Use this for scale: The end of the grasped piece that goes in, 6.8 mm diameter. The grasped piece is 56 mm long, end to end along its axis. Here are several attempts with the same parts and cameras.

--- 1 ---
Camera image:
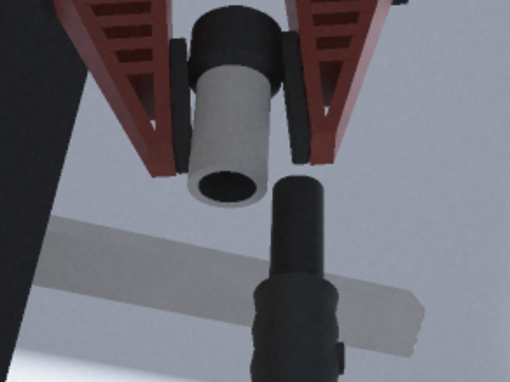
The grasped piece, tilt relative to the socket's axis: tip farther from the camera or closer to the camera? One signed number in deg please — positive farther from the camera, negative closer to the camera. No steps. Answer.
0

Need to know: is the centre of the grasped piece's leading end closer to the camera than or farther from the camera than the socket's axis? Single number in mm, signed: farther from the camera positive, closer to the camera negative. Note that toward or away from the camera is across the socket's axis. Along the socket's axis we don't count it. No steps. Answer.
-0.9
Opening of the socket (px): (227, 187)

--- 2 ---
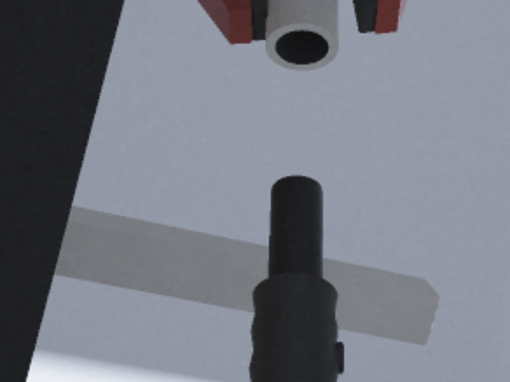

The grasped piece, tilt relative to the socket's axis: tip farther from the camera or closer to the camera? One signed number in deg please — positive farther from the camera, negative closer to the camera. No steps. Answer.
0

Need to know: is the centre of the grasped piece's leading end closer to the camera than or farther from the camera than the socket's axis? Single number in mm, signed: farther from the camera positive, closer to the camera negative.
2.3
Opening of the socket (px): (302, 47)

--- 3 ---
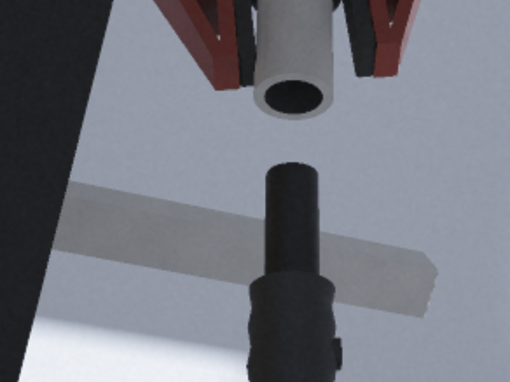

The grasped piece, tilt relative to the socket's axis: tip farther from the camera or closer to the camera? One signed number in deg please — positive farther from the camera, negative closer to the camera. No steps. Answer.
-5

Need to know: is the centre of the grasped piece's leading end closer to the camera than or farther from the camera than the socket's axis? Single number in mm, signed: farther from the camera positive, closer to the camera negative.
3.6
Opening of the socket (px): (293, 97)

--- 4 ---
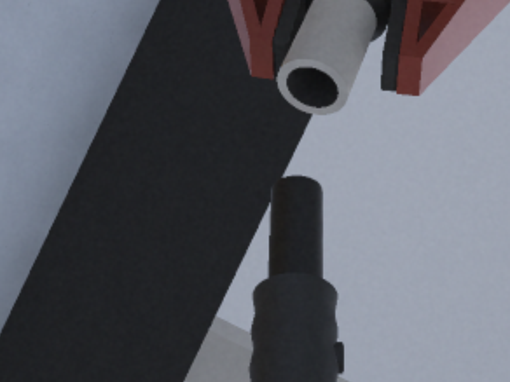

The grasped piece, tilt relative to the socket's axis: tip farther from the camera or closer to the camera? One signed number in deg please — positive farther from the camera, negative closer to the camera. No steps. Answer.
-4

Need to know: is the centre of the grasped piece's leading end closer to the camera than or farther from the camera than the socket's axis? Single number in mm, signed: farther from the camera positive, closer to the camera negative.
1.7
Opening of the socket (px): (312, 87)

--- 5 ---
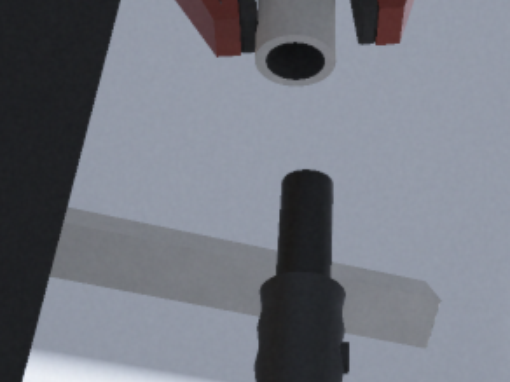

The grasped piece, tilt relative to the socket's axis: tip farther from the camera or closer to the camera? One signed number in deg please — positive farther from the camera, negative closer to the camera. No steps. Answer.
-3

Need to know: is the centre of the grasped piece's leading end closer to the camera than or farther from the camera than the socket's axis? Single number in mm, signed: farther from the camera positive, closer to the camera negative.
10.1
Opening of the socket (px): (295, 61)

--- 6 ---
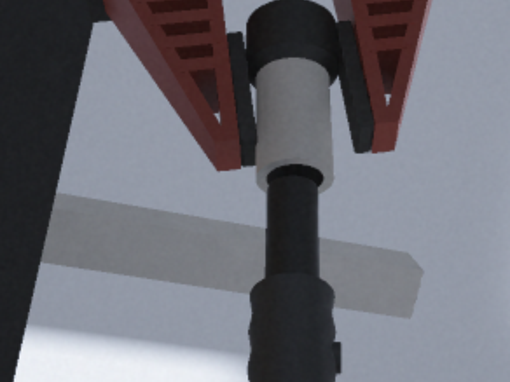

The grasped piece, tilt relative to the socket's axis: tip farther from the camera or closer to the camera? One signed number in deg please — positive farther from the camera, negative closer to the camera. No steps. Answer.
2

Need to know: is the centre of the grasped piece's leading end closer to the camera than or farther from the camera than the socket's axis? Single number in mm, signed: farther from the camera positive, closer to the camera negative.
-1.4
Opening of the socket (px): (295, 179)

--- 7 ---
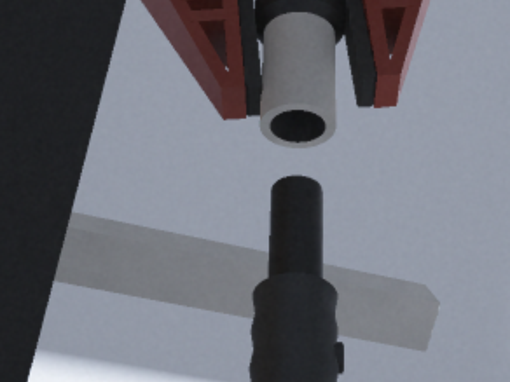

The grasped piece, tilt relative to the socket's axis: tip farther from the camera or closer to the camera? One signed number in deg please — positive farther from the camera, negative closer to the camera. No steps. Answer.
0

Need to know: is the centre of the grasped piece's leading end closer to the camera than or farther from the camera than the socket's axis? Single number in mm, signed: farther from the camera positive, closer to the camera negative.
0.0
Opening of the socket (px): (297, 126)

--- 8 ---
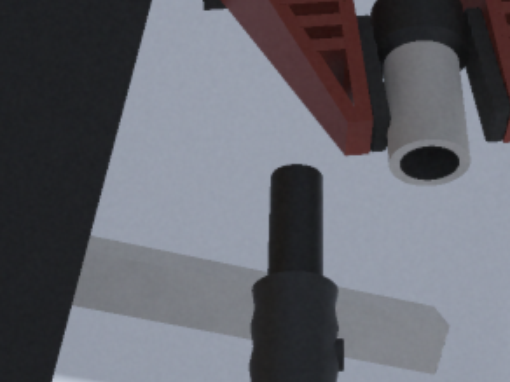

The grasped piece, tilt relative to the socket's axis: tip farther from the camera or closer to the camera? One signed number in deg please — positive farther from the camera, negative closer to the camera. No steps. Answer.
-7
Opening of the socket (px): (429, 163)
